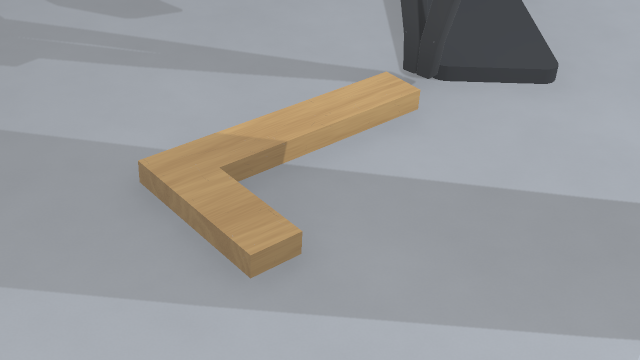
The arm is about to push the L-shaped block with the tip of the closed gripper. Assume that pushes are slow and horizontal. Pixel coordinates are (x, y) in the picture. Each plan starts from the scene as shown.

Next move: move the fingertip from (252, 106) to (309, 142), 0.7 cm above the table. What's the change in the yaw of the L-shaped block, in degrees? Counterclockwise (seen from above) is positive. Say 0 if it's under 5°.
-20

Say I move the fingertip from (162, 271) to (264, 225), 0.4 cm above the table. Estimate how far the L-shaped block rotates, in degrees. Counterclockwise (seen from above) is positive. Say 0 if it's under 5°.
11

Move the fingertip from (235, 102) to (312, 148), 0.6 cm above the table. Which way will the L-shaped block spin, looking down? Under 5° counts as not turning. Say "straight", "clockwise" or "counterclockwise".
clockwise

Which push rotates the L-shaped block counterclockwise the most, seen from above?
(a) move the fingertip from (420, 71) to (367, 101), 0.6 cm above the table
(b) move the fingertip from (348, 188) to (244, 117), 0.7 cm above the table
(b)

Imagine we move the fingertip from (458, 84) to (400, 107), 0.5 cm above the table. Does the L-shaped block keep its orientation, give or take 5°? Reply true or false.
true

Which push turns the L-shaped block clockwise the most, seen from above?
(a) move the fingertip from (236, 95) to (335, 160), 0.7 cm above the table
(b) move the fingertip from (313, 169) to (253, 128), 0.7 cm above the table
(a)

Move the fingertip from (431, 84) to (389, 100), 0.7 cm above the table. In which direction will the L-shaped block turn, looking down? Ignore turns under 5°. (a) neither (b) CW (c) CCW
a

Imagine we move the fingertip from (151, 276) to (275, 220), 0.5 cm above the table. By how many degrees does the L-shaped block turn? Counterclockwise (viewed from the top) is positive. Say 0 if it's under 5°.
13

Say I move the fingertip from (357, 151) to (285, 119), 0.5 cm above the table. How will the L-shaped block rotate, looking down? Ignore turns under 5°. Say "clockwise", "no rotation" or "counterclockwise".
counterclockwise

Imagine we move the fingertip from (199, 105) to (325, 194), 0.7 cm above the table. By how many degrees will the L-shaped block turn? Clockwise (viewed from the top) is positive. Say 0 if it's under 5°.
-25
